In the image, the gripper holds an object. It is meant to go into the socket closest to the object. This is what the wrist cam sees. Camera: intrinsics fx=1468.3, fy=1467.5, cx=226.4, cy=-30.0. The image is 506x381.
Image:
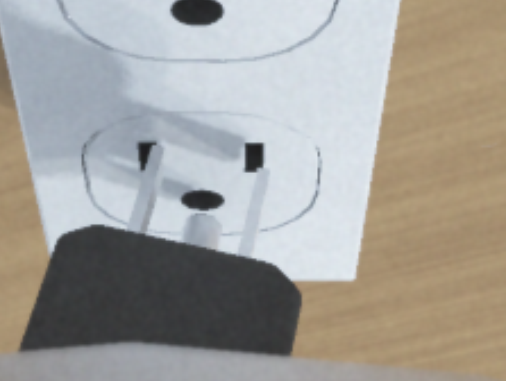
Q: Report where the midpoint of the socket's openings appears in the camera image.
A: (201, 177)
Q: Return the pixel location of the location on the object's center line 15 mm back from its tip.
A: (179, 301)
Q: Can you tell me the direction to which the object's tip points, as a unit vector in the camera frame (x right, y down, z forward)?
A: [0.21, -0.70, 0.68]
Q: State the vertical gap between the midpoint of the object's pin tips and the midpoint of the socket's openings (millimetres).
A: 2.4 mm
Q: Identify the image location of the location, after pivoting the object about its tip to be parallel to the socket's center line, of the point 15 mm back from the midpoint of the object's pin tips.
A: (205, 311)
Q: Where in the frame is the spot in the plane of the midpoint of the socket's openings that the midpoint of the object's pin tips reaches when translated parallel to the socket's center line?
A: (208, 177)
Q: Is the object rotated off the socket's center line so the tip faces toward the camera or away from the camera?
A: away
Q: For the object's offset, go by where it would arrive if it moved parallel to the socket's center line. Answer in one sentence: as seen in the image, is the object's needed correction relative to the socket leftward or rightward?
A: Its needed correction is leftward.
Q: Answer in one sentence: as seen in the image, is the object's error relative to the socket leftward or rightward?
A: Its error is rightward.
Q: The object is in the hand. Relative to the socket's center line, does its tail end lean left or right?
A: left
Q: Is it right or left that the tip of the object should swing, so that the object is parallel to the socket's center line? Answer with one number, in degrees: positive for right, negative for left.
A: -11.6
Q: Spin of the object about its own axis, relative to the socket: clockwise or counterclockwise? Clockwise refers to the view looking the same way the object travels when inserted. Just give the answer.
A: clockwise
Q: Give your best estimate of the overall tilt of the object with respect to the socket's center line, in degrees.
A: 13.4 degrees
